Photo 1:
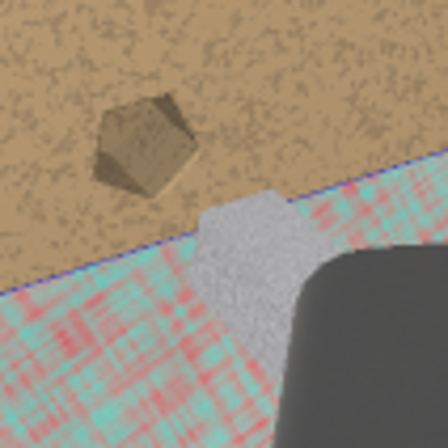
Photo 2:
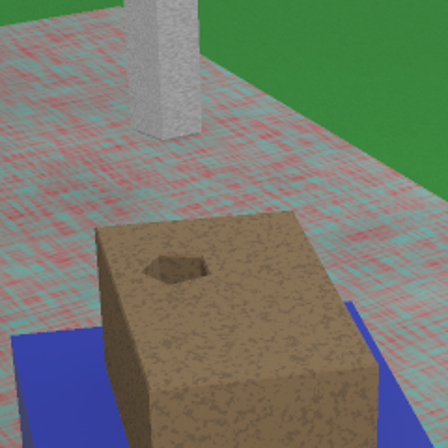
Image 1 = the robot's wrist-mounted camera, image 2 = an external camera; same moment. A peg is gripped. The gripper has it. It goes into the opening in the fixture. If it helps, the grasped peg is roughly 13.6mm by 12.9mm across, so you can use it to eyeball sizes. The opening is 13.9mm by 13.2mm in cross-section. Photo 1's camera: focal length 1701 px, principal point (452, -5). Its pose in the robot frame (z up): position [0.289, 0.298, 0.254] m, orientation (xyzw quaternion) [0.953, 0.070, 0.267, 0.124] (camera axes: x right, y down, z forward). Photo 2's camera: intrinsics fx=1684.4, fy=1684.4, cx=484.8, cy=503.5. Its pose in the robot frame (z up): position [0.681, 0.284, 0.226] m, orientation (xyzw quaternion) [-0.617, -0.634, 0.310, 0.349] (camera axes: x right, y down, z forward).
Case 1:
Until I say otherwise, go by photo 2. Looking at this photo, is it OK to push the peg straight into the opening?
Yes. It's lined up and straight, so guide it straight in.
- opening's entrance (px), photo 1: (146, 148)
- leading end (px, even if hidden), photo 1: (240, 244)
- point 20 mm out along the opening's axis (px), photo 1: (206, 210)
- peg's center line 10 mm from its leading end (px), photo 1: (278, 282)
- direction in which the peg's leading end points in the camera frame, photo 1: [-0.50, -0.27, 0.82]
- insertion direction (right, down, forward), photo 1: [-0.49, -0.27, 0.83]
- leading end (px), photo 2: (168, 129)
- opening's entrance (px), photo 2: (175, 267)
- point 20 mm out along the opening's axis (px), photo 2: (171, 176)
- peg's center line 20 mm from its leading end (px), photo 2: (163, 29)
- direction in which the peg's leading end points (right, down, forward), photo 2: [-0.06, 0.82, 0.57]
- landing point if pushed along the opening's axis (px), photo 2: (175, 267)
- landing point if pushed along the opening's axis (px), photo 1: (146, 149)
